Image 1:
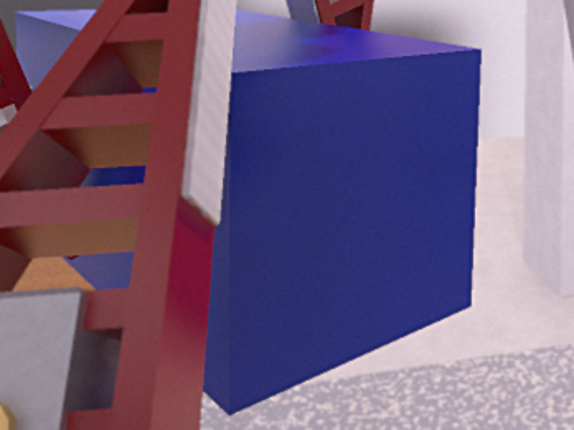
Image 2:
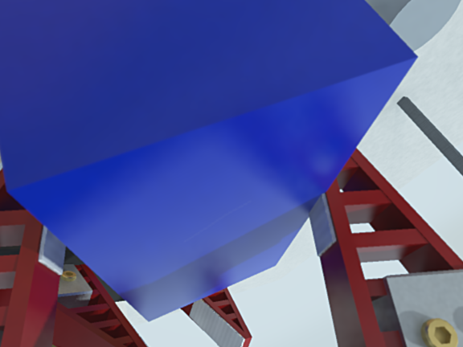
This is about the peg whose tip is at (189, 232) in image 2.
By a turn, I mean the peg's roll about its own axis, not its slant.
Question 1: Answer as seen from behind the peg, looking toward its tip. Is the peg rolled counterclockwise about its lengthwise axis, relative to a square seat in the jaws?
yes
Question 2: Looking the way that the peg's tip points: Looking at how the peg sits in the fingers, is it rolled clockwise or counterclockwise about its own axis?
counterclockwise
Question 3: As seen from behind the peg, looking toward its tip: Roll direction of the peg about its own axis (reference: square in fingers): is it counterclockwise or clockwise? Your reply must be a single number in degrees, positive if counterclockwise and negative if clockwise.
19
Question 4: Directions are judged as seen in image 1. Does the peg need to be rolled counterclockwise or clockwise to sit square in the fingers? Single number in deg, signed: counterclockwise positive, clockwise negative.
19
